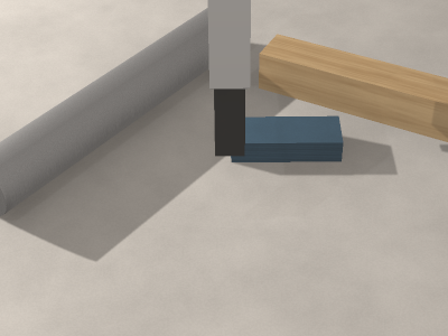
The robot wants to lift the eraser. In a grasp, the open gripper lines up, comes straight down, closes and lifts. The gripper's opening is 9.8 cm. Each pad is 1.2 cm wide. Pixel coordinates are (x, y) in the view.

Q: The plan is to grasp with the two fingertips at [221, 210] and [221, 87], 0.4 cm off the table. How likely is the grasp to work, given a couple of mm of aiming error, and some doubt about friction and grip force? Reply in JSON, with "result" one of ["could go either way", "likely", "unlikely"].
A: {"result": "could go either way"}
